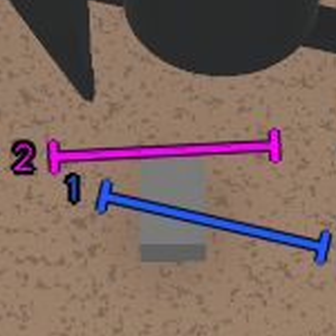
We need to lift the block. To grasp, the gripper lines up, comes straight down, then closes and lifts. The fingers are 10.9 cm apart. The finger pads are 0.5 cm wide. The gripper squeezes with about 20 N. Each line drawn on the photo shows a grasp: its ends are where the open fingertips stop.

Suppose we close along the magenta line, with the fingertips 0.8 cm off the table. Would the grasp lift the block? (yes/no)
no
